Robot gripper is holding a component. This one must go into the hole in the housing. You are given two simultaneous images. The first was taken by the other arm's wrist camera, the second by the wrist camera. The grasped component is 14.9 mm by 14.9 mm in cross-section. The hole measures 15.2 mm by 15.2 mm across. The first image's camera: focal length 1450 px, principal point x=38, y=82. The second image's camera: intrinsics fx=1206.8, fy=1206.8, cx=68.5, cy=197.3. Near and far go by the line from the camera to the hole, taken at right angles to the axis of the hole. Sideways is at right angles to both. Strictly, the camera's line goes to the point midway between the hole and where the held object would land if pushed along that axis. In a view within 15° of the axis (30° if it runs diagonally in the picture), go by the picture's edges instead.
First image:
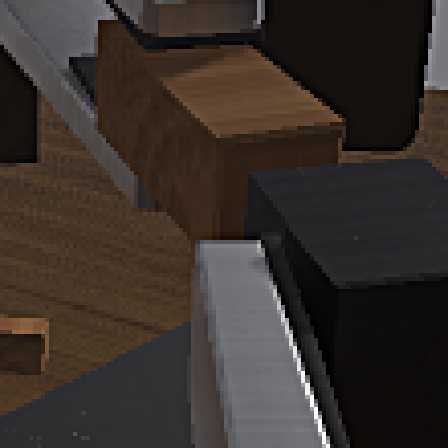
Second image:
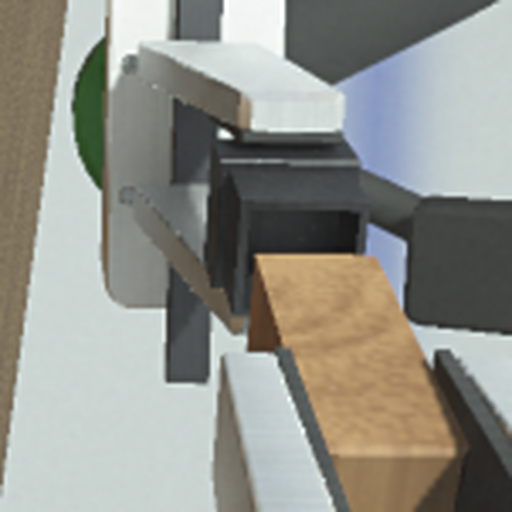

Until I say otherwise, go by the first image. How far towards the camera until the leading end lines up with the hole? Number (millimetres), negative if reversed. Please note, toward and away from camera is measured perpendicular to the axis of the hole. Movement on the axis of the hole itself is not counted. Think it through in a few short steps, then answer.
The first image: leading end at x=279, y=195, hole at x=329, y=246
The second image: leading end at x=308, y=303, hole at x=300, y=261
Let g be the gap along the axis, d the offset away from the first image's camera, and s the offset to the right in the first image
s ≈ -0.5 mm
In the first image it looks 7.5 mm out along the axis: 0.6 g - 0.8 d = 7.5
In the second image it looks -1.3 mm across the axis (right is positive): -0.42 d + 0.91 s = -1.3
Solving: g = 15.2 mm, d = 2.0 mm
Answer: 2.0

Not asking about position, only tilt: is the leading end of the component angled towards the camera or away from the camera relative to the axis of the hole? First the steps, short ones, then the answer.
Leading end at x=279, y=195
30 mm back along its center line: x=174, y=93
If it were straight, that would be at x=194, y=92
The difference has a component of 12.0 px towards the camera
At about 6.99 px/mm, that's 12.0 / 6.99 = 1.7 mm
Its tail end leans asin(1.7 / 30) = 3° that way, so its leading end points away from the camera
Answer: away

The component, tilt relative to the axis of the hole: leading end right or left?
right
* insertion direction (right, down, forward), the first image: [0.21, 0.36, -0.91]
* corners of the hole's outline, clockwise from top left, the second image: x=250, y=209, x=361, y=211, x=349, y=311, x=242, y=309
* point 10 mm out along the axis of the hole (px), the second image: x=314, y=292
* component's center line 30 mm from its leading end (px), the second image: x=361, y=452
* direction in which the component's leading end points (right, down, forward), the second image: [-0.01, -0.44, 0.90]
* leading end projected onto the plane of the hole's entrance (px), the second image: x=287, y=255
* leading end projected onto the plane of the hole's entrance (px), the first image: x=335, y=262

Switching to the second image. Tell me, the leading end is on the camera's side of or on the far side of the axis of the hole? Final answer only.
camera's side
